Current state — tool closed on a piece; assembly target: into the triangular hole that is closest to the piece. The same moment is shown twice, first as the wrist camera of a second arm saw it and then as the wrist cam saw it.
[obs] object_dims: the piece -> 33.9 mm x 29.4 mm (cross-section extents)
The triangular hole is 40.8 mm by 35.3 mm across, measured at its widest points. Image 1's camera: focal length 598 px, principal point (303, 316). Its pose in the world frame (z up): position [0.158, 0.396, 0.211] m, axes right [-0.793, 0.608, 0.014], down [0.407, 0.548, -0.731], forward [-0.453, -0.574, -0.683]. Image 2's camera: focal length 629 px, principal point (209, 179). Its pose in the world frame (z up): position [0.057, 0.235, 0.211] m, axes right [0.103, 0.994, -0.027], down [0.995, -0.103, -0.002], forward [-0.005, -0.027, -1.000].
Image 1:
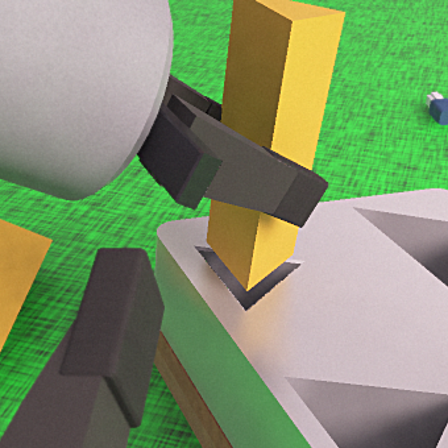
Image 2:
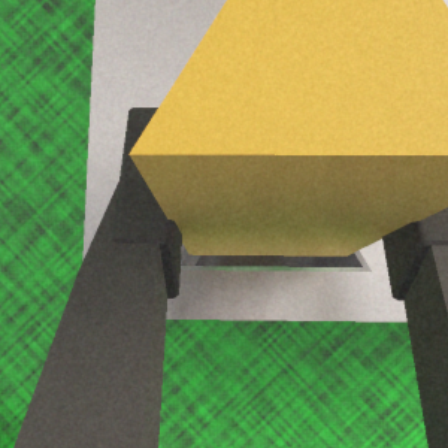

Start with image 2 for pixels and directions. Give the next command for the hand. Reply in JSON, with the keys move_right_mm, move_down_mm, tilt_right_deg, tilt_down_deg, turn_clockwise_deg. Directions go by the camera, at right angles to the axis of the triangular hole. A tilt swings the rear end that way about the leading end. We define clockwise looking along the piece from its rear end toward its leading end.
{"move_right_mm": 1.1, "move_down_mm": 0.1, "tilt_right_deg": 0, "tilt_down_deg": 1, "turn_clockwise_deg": 0}
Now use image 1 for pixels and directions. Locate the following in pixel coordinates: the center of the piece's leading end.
(249, 261)
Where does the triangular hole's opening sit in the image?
(248, 271)
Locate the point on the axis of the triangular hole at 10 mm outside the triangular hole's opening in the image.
(252, 248)
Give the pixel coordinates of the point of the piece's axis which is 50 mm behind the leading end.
(270, 132)
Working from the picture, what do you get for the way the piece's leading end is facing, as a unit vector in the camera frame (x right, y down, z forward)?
[-0.19, 0.79, 0.59]
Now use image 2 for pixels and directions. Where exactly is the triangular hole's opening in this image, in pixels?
(271, 213)
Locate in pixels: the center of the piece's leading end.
(267, 210)
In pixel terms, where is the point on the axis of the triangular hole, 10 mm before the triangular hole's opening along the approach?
(274, 207)
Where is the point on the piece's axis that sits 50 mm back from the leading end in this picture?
(290, 153)
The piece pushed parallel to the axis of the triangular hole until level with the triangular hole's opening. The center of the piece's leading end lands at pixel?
(266, 213)
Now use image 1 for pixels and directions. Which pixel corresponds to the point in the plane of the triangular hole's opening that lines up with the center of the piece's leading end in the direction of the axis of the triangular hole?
(247, 269)
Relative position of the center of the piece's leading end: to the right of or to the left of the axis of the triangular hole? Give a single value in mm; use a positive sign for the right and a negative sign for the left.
-0.5
